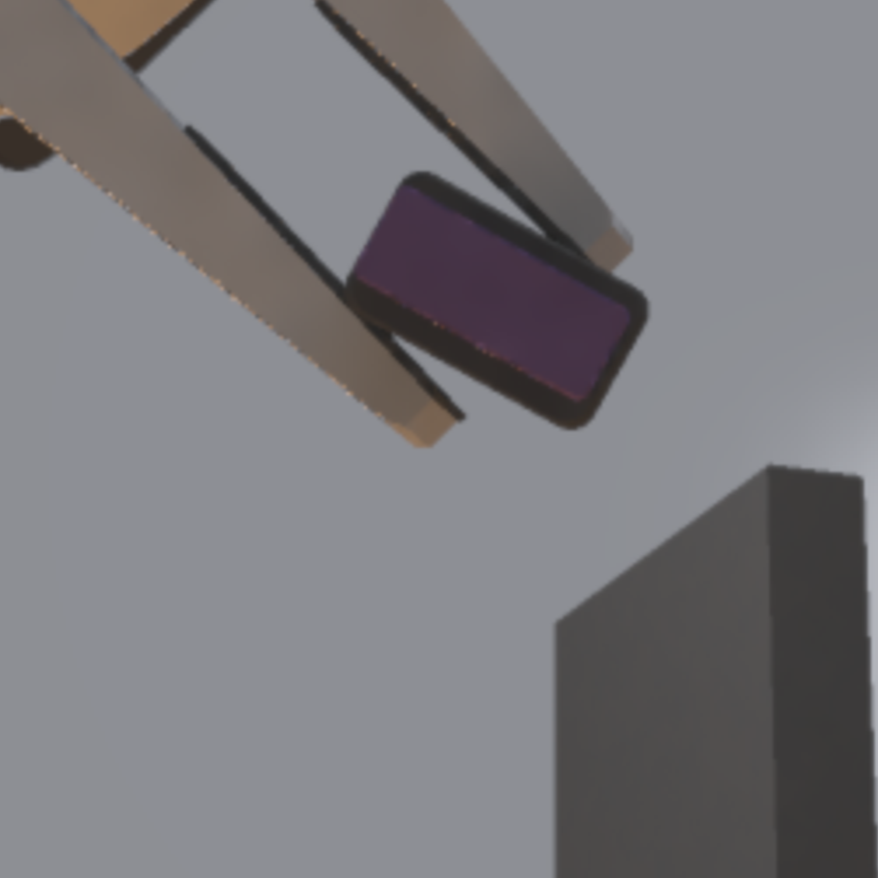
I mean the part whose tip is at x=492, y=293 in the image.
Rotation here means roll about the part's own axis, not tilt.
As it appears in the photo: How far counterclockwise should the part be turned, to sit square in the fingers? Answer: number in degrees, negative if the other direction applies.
-16.6
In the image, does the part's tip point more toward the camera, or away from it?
Toward
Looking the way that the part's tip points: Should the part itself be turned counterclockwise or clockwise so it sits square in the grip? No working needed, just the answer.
Counterclockwise
